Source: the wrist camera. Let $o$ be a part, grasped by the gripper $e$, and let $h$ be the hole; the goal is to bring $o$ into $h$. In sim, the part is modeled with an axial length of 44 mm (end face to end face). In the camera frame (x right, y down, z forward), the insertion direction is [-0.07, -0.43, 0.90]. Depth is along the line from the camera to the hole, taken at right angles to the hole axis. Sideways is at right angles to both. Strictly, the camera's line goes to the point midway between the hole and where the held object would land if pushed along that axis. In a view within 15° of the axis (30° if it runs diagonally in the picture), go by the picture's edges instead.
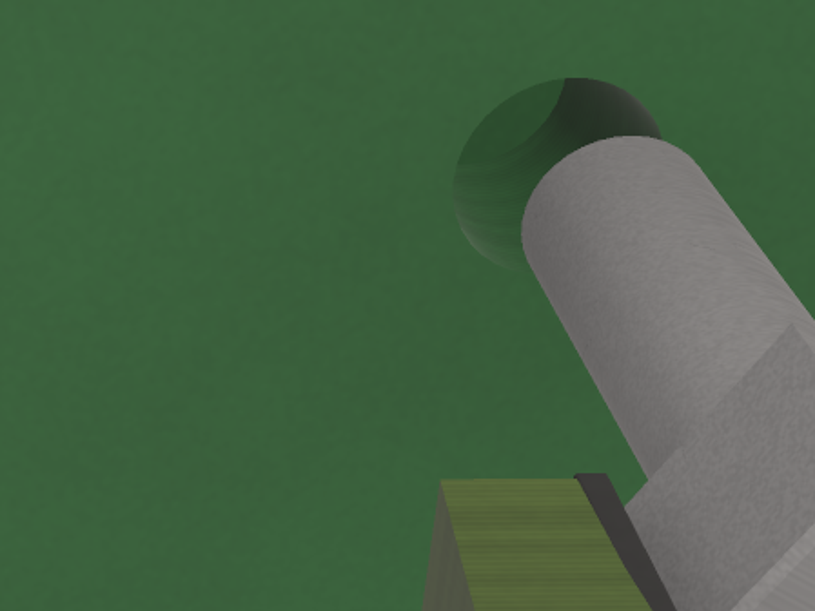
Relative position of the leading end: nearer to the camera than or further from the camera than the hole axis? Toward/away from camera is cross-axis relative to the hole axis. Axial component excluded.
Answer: Further
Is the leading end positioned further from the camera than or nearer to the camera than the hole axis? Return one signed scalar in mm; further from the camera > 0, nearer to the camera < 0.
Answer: +3.2
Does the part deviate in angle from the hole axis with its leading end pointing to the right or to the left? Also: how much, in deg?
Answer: 4 deg right
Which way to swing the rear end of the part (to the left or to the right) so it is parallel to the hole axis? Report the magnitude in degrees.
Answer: 4 deg right
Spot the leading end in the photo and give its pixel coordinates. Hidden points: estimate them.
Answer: [616, 220]
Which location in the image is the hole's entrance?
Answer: [558, 178]
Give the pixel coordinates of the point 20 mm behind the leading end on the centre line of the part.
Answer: [722, 386]
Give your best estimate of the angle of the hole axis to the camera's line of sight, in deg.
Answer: 31
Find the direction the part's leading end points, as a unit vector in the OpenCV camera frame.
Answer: [-0.01, -0.48, 0.88]
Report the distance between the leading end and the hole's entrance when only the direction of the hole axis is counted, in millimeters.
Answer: 3.2
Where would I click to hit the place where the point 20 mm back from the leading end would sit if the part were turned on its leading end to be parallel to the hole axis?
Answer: [745, 368]
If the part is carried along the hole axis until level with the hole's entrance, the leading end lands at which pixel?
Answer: [598, 200]
